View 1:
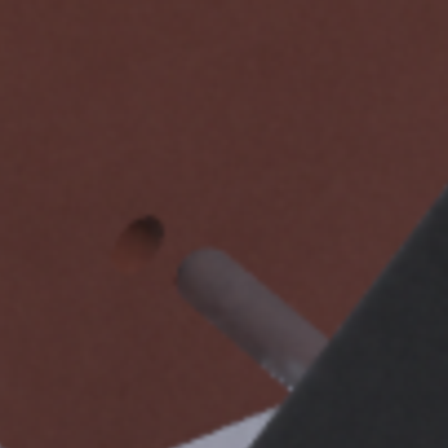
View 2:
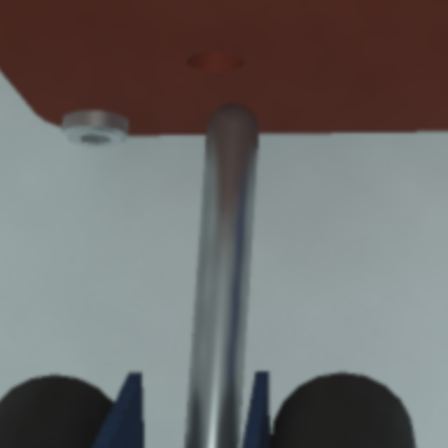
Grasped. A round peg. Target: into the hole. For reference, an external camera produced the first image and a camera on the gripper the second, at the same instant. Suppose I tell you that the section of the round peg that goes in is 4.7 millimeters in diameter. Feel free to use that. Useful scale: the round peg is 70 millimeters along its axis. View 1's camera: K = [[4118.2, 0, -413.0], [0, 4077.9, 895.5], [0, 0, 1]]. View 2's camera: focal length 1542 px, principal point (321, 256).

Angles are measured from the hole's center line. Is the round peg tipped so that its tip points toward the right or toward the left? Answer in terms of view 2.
Its tip points toward the right.
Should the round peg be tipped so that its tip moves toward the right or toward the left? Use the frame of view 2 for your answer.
Its tip should move toward the left.
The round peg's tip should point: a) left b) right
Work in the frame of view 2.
a
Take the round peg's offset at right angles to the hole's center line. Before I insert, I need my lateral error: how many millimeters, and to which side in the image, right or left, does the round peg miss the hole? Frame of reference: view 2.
1.8 mm, right
